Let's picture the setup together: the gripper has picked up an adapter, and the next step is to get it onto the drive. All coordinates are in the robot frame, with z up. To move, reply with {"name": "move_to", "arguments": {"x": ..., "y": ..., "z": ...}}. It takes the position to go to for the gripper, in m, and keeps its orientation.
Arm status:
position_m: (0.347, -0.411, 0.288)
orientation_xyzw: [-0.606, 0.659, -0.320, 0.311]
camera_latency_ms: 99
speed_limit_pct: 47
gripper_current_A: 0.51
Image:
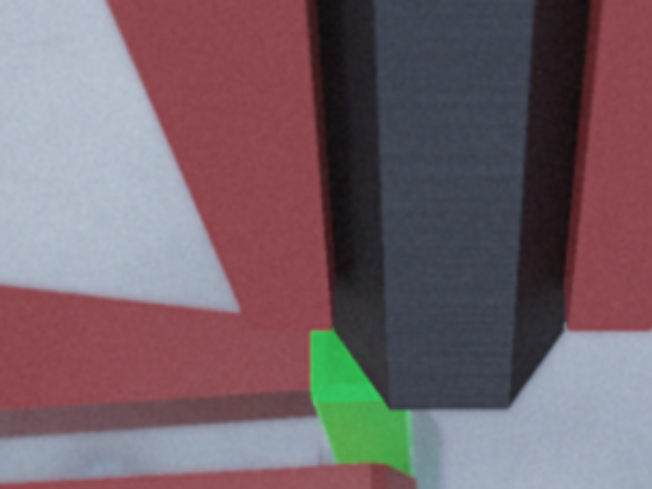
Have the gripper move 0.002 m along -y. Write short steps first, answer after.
Now at (0.347, -0.411, 0.288)
Move by (0.000, -0.002, 0.000)
x: 0.347 + 0.000 = 0.347
y: -0.411 - 0.002 = -0.413
z: 0.288 + 0.000 = 0.288
Answer: {"name": "move_to", "arguments": {"x": 0.347, "y": -0.413, "z": 0.288}}
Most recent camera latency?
99 ms
